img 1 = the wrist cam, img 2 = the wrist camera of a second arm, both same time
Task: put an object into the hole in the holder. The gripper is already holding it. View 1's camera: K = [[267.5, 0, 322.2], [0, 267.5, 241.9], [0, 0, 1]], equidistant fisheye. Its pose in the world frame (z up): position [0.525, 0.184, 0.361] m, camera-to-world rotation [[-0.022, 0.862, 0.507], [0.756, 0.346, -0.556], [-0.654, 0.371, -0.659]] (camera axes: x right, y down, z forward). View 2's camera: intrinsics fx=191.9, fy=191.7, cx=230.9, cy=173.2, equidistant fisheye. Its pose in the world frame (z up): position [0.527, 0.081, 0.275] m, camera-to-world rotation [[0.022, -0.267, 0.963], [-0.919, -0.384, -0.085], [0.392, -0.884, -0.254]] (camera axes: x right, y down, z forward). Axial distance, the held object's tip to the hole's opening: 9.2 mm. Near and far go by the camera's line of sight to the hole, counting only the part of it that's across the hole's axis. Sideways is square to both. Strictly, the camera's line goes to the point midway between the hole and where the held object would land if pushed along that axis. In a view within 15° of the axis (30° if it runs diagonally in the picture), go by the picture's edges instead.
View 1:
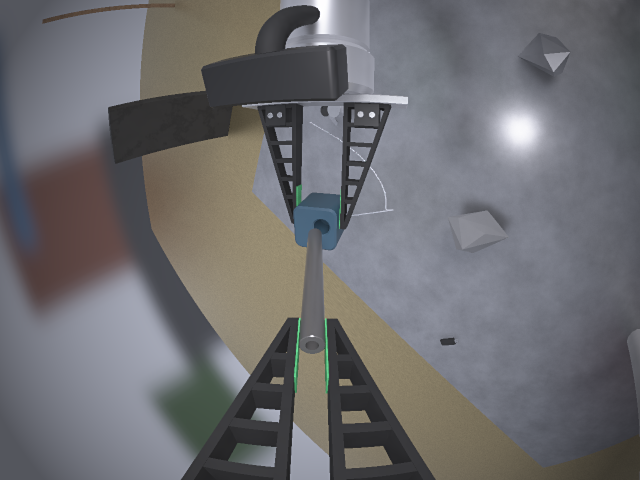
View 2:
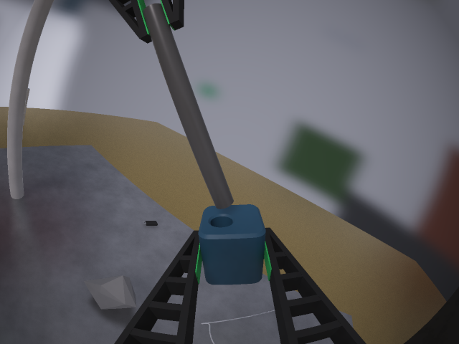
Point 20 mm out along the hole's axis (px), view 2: (219, 185)

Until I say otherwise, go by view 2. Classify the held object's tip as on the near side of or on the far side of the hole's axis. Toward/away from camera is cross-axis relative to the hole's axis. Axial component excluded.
Far side

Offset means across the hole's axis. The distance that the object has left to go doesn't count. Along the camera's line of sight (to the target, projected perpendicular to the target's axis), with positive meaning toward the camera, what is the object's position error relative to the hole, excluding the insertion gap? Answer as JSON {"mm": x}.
{"mm": -2}
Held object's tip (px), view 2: (224, 203)

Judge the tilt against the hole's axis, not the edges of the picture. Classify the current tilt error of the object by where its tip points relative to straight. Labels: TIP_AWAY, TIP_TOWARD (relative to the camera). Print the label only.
TIP_AWAY
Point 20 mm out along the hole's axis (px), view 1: (313, 239)
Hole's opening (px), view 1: (321, 227)
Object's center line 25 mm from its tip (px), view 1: (314, 249)
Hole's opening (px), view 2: (221, 220)
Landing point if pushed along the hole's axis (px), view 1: (318, 229)

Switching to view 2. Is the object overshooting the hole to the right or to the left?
right

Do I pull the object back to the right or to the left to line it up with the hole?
left
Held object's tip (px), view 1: (314, 234)
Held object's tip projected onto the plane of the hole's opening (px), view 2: (225, 218)
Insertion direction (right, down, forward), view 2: [0.03, 0.96, 0.29]

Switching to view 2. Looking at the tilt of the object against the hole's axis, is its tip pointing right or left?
Right
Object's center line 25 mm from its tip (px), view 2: (207, 161)

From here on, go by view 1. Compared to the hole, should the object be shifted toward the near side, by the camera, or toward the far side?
Toward the near side, 3 mm.

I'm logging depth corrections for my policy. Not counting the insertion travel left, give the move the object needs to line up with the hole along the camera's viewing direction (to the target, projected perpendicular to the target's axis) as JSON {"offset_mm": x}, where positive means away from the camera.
{"offset_mm": -3}
